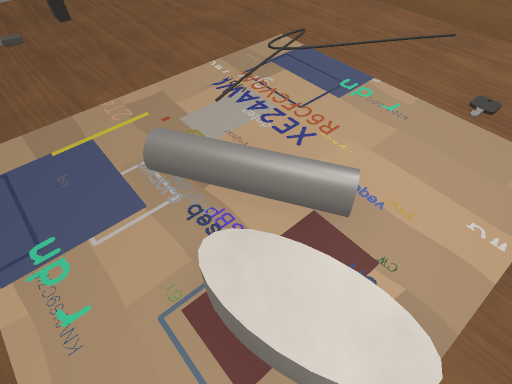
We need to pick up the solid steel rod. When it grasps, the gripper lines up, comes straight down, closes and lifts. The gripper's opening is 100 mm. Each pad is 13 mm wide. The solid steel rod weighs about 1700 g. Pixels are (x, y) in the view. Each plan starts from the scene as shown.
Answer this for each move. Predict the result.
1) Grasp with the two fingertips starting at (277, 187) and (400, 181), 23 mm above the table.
A finger hits the solid steel rod on the way in.
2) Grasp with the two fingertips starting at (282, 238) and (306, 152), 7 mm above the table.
It swings in the fingers, since they grip too far from its center of mass.
